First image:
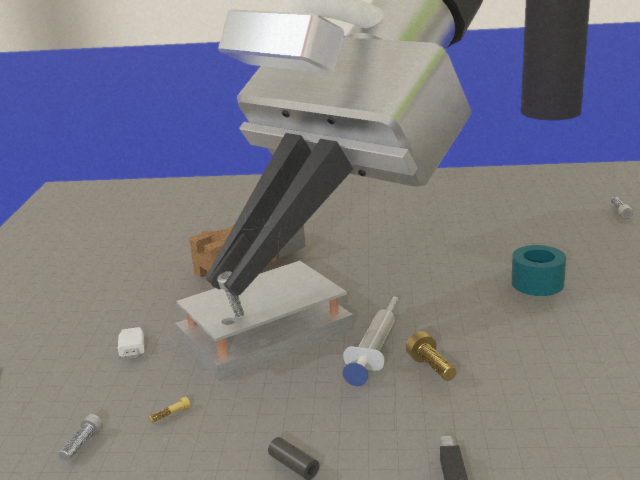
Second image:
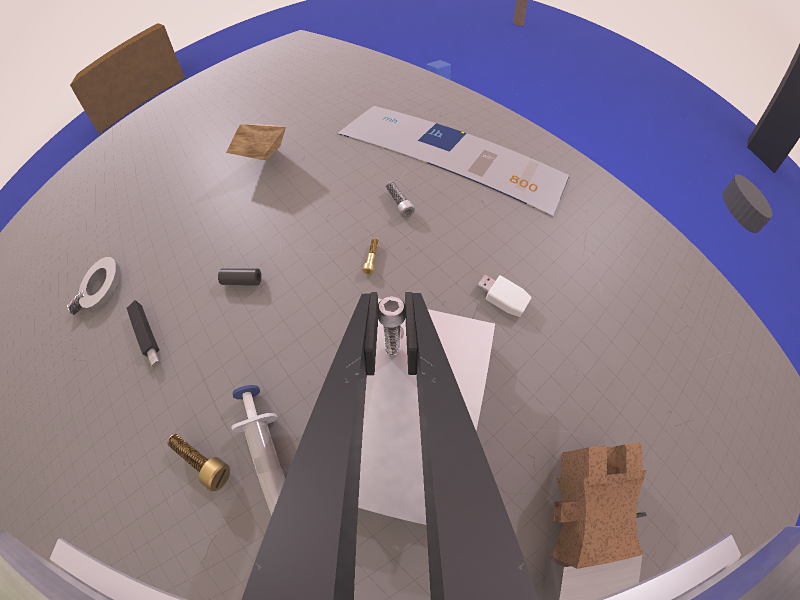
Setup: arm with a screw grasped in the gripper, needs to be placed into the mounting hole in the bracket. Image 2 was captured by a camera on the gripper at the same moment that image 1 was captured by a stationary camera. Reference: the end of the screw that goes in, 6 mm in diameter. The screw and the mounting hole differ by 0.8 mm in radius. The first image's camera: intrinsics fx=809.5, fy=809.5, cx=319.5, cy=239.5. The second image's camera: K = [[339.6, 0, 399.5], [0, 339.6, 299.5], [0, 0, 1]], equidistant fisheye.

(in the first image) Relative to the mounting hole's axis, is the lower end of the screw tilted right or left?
right
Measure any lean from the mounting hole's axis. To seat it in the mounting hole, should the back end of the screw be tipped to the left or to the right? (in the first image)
right
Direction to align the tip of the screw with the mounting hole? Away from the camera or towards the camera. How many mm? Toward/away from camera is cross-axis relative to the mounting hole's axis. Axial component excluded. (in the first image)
towards, 4.0 mm
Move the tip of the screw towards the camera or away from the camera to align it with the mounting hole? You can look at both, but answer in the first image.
towards
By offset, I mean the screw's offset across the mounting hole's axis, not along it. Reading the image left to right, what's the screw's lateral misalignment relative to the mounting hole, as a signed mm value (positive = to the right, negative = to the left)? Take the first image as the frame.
+6.2 mm
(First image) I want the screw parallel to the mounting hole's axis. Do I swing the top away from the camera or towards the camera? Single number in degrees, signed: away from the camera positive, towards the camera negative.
6
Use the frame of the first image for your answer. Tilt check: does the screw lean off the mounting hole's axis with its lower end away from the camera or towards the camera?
away
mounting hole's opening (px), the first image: (228, 321)
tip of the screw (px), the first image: (239, 314)
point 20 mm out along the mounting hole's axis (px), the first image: (224, 288)
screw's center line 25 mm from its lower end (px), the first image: (226, 277)
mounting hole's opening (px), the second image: (394, 332)
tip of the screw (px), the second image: (392, 349)
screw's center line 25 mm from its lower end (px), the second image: (391, 308)
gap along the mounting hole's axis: 0.7 mm
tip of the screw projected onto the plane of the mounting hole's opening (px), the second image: (392, 350)
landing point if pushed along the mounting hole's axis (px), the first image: (239, 316)
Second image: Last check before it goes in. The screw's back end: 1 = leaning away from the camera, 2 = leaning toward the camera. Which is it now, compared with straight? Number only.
1
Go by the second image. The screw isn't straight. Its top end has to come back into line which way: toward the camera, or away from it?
toward
